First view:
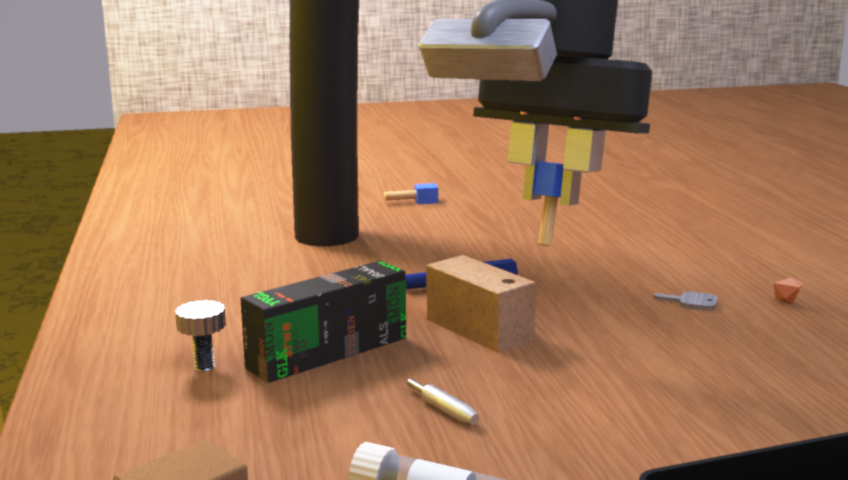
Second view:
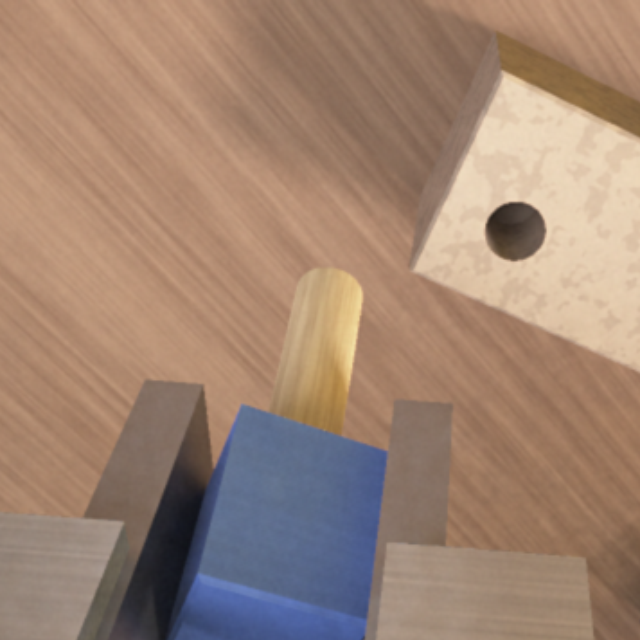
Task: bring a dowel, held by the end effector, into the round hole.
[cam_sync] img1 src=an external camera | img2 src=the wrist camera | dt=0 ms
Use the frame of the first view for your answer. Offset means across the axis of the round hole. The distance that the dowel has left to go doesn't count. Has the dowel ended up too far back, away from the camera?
No
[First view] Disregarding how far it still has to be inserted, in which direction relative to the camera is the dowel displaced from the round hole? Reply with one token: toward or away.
toward
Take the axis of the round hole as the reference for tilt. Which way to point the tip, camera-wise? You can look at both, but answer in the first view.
Away from the camera.
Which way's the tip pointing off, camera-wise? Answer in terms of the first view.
Toward the camera.
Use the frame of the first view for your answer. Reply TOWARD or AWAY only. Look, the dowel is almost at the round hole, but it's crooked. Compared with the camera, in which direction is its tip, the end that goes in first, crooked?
TOWARD
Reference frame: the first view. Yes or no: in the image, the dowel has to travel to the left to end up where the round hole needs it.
Yes
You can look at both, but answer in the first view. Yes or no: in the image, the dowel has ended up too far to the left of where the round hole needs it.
No
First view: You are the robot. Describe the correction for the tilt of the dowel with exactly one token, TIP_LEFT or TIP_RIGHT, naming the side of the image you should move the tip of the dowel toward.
TIP_RIGHT
